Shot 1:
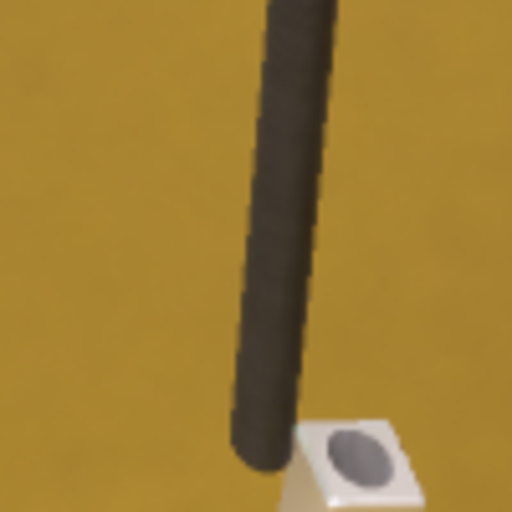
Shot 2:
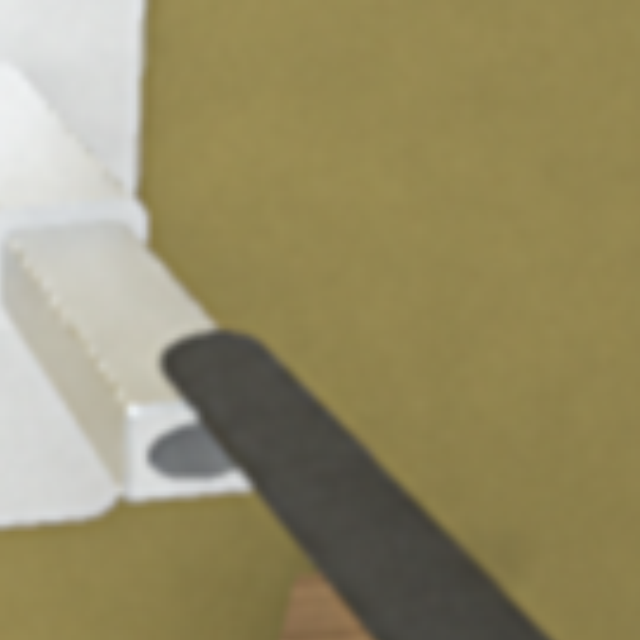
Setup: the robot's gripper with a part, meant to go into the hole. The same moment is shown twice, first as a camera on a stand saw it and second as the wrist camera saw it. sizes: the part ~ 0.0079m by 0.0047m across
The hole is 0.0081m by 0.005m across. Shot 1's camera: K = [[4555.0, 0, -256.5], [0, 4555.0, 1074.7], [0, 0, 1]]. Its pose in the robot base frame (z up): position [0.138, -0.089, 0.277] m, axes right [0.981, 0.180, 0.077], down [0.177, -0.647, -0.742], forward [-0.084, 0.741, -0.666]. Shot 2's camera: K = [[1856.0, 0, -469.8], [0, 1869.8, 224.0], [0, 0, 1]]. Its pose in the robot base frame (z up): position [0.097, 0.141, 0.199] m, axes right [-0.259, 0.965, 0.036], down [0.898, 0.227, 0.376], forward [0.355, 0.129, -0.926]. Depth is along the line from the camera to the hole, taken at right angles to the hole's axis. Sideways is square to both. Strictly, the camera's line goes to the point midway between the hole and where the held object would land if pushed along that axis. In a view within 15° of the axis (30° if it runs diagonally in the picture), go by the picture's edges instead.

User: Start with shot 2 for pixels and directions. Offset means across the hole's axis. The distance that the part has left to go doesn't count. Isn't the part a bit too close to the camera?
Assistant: Yes
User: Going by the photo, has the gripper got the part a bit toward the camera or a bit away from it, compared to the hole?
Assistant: A bit toward the camera, 6.9 mm.
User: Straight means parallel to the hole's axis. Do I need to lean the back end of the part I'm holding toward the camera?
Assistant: No.
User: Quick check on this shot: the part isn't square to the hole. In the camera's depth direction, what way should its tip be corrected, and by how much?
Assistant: Toward the camera, 6°
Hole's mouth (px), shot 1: [360, 458]
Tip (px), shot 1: [261, 445]
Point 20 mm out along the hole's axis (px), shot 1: [405, 234]
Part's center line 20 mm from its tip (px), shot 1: [281, 228]
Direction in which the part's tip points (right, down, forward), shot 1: [0.01, 0.69, 0.72]
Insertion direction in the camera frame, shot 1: [-0.08, 0.74, 0.67]
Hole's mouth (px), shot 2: [202, 450]
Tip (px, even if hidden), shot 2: [213, 359]
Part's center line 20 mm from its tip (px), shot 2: [320, 480]
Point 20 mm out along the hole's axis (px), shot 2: [320, 607]
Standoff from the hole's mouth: 1.7 mm
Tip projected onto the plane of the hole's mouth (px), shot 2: [204, 348]
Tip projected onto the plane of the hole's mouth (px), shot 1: [257, 464]
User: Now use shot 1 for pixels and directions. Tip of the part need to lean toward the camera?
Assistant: Yes
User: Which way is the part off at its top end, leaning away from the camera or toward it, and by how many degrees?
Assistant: Toward the camera, 5°
